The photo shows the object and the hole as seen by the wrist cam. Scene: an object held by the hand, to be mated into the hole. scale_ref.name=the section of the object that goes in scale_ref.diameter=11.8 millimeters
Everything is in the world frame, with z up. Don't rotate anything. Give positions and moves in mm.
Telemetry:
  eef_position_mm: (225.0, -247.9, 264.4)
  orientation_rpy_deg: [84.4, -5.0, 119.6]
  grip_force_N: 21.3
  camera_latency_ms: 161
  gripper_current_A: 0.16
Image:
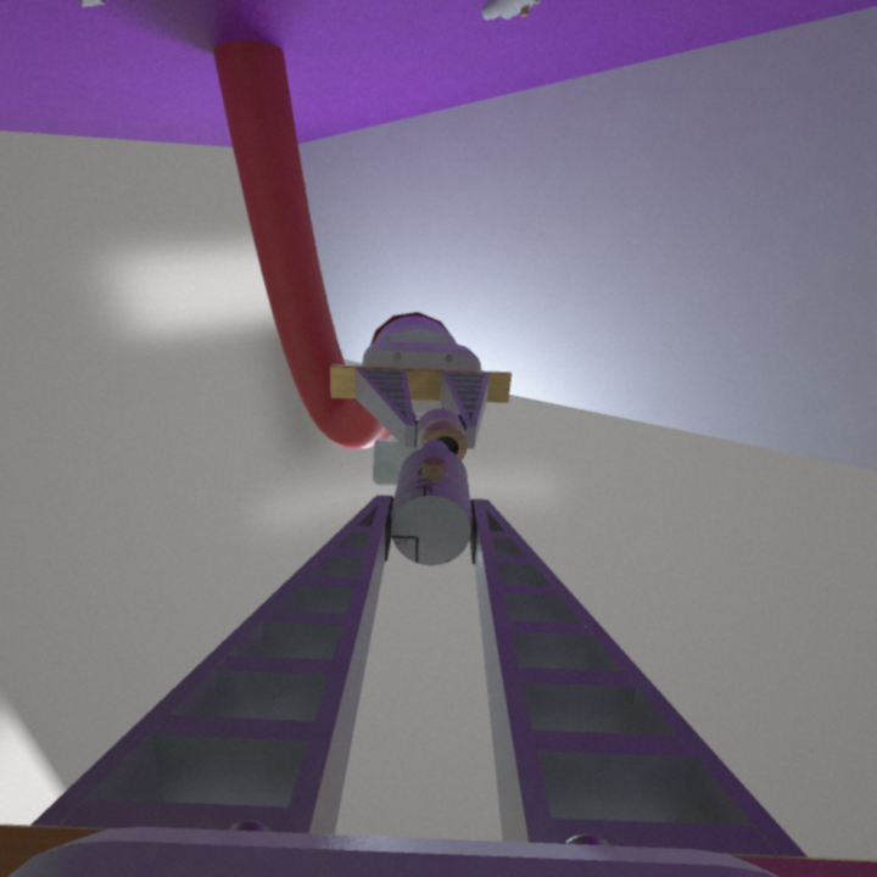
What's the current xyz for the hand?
(225.0, -247.9, 264.4)
